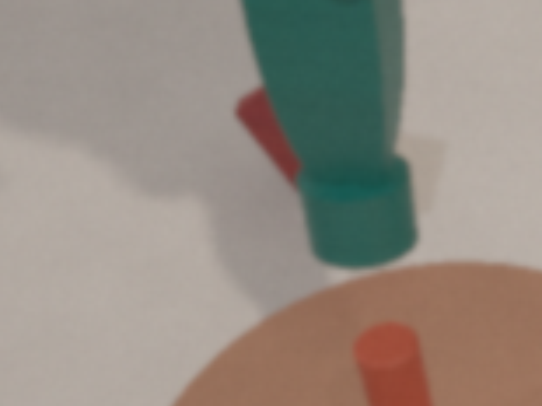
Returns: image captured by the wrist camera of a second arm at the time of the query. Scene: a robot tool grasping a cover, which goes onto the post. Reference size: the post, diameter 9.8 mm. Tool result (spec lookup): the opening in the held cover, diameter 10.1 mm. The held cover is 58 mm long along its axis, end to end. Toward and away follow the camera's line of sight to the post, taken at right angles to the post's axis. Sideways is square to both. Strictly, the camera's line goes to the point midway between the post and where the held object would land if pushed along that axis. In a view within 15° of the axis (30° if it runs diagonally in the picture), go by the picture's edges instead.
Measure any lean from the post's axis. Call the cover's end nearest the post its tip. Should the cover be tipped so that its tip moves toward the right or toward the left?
Its tip should move toward the right.
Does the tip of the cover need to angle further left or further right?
Further right
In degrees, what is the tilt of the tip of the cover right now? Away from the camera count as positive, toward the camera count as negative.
-6°
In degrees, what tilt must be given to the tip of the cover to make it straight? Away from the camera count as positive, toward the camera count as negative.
+6°
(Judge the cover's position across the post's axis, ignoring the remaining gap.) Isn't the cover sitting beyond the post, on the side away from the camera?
Yes
